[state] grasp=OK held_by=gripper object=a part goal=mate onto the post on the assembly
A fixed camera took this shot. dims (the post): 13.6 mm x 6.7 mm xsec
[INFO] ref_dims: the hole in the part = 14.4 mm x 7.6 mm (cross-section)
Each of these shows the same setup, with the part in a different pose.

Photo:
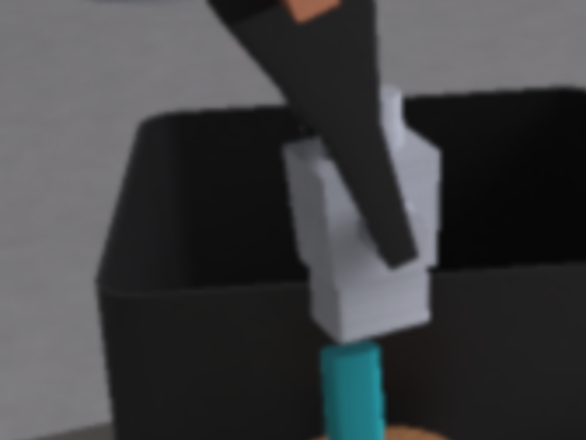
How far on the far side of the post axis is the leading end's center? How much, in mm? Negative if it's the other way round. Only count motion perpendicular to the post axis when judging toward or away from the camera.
+3.0
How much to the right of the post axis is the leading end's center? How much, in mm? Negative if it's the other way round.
+5.6
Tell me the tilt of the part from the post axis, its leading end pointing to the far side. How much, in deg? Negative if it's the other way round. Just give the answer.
+3
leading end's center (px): (370, 319)

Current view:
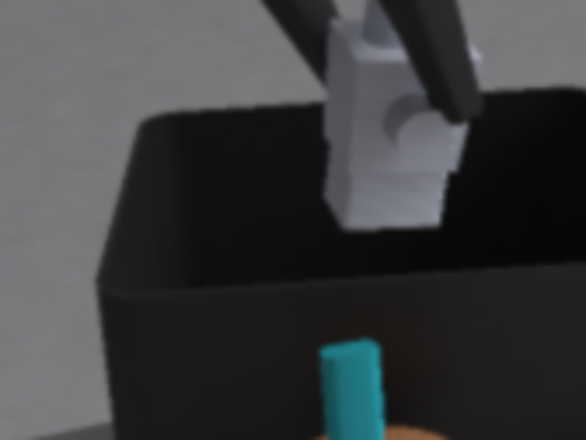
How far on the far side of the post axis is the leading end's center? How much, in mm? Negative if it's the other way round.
+3.1
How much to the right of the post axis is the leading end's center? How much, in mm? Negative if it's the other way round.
+9.7
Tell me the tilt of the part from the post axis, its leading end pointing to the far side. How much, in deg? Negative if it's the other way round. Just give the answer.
+8
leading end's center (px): (381, 210)

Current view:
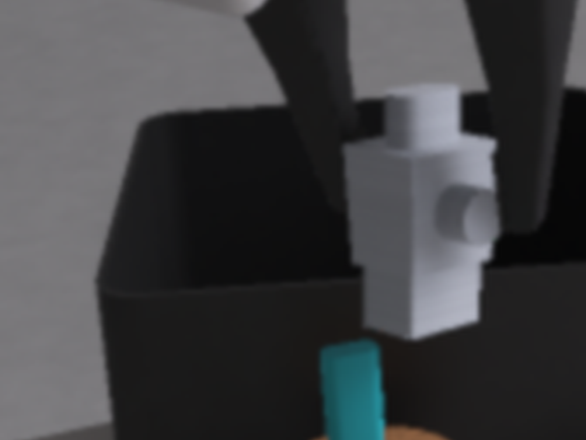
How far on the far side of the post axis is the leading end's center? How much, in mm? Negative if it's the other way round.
+4.1
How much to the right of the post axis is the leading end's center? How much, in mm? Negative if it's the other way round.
+17.4
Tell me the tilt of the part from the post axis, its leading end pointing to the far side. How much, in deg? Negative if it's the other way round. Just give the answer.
-8
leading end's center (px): (421, 323)

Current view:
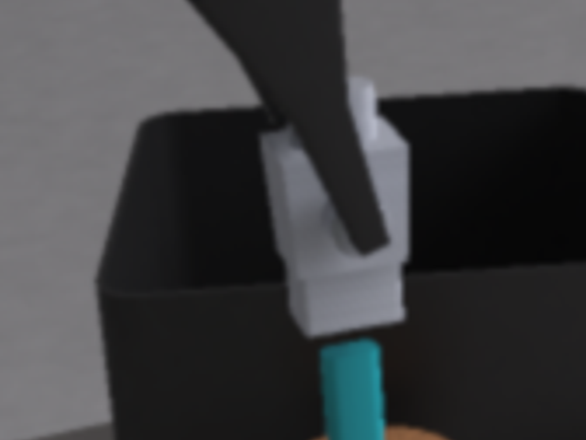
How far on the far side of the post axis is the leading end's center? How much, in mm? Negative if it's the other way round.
0.0
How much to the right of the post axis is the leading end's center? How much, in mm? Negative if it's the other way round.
0.0
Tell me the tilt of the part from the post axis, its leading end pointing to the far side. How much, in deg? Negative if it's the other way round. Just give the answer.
0
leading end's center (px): (346, 315)

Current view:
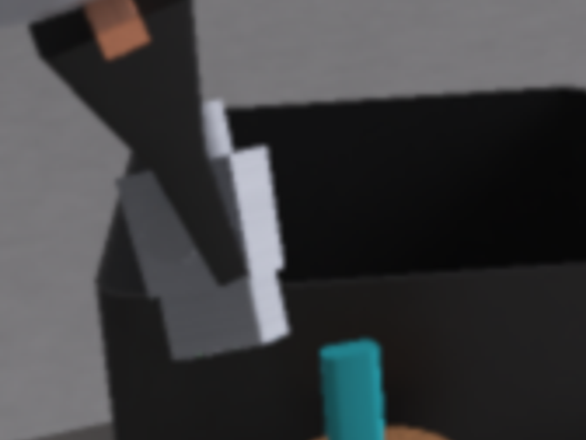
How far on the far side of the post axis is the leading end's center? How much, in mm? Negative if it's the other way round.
-4.5
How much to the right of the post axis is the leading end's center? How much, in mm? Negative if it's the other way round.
-26.9
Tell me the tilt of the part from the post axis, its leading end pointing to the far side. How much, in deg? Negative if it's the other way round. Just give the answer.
-19
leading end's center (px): (231, 346)

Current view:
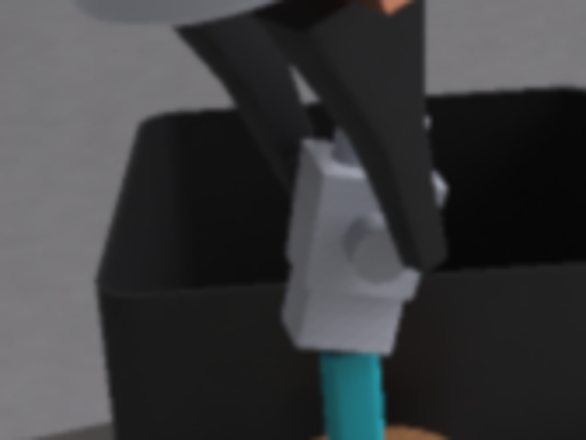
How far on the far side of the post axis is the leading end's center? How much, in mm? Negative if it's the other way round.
-0.7
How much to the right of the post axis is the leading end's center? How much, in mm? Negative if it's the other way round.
-2.9
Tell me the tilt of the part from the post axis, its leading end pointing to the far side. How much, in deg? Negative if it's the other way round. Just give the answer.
-1
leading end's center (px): (335, 336)

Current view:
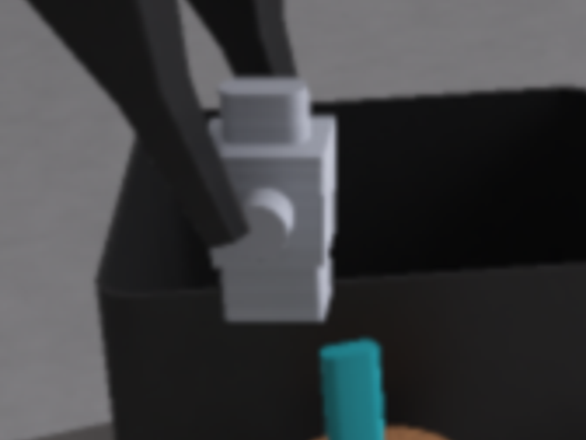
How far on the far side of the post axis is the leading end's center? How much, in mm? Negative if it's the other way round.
+9.2
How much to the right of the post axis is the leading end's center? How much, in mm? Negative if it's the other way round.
-15.5
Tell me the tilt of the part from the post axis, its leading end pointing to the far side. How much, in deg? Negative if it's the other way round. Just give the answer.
+4
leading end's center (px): (278, 305)

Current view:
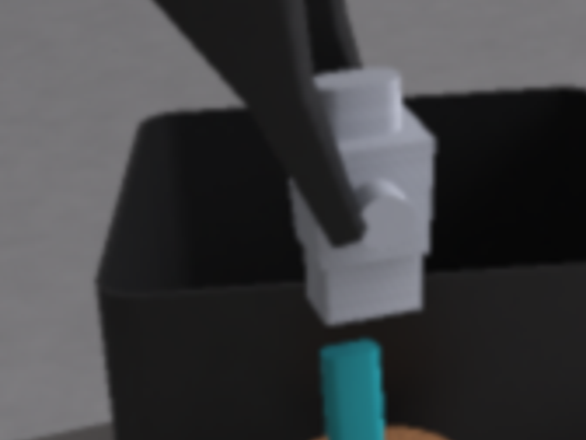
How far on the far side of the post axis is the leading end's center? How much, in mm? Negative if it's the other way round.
+1.4
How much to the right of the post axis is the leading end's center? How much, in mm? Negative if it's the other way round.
+4.3
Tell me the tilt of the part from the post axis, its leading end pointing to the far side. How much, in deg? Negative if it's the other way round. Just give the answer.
+4
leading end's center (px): (364, 302)
